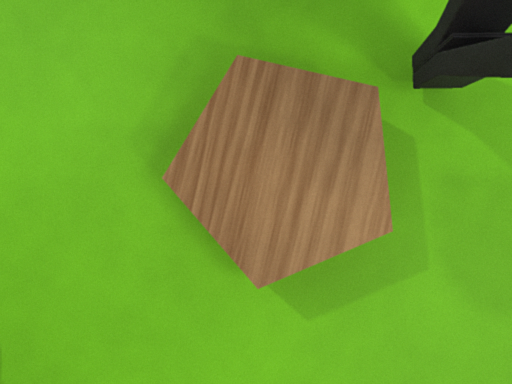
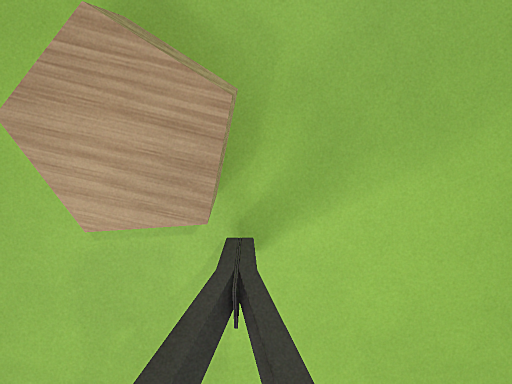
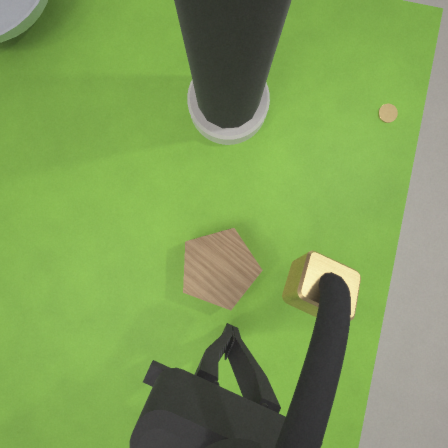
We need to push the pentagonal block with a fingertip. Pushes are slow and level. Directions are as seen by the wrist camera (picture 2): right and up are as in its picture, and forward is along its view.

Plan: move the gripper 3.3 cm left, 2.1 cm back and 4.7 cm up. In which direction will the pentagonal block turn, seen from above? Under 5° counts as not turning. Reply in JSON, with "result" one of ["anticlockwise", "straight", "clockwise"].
{"result": "straight"}

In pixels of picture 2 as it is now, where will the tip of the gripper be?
(164, 159)

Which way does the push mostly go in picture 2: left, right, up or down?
up

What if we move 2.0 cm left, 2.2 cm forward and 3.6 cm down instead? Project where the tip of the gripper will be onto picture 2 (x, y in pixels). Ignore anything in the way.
(210, 305)

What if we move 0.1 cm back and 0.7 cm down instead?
(240, 267)

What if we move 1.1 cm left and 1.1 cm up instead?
(219, 233)
